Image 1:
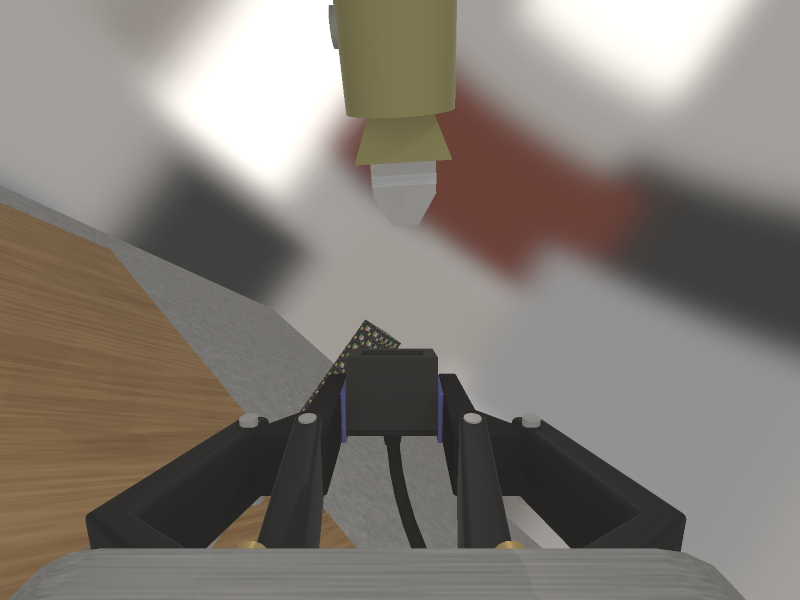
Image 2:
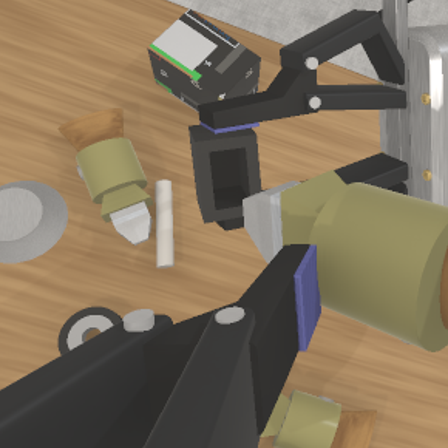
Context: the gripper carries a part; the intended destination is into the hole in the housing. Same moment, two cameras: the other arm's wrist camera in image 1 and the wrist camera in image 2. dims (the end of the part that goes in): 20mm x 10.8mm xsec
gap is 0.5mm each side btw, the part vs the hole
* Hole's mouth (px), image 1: (392, 352)
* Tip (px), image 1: (405, 223)
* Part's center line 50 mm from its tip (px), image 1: (397, 50)
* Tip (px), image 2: (249, 210)
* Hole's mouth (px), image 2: (230, 178)
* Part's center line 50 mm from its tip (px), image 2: (396, 261)
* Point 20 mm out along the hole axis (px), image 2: (239, 197)
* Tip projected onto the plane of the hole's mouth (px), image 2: (227, 166)
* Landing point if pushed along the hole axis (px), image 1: (405, 352)

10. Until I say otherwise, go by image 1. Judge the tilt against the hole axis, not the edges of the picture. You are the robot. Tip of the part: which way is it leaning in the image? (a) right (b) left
a

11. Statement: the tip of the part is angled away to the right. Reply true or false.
true

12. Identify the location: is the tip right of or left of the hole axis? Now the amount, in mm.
Right, 4.6 mm

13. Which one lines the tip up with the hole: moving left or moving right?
Left

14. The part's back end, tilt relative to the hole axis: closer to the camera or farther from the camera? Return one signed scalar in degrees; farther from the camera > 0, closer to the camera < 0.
-31.7

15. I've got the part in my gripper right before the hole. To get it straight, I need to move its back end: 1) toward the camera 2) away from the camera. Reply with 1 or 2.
2

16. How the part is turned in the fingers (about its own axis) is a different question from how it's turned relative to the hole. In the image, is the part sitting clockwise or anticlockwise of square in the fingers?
clockwise

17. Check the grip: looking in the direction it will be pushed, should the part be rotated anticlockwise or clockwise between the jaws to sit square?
It should be rotated anticlockwise between the jaws.

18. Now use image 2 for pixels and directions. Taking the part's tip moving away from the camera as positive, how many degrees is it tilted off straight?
-14.4°

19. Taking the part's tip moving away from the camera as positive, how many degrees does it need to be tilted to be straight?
14.4°
